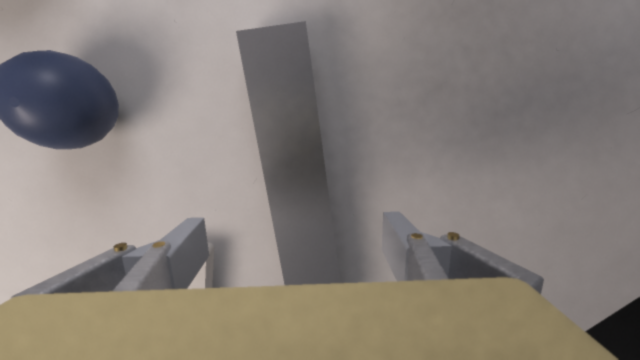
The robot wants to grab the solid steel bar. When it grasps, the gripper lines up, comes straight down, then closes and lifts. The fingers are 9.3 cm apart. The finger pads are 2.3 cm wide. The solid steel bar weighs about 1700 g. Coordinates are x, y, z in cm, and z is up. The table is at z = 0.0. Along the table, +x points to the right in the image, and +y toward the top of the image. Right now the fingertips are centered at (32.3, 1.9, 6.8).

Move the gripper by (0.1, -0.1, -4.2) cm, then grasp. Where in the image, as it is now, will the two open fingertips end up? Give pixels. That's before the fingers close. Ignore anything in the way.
(230, 210) and (369, 206)

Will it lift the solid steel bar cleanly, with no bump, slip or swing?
No

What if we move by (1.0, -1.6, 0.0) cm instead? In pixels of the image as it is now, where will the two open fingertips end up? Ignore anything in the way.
(228, 264) and (398, 258)

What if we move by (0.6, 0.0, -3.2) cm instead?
(234, 214) and (380, 210)

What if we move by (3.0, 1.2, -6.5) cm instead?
(277, 182) and (402, 179)

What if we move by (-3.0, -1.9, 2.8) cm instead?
(120, 306) and (328, 298)

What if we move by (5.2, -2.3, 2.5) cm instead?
(306, 305) and (500, 297)

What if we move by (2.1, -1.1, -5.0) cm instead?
(262, 218) and (393, 214)

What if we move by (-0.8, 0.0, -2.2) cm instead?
(205, 220) and (359, 216)

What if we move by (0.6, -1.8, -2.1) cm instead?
(231, 247) and (382, 243)
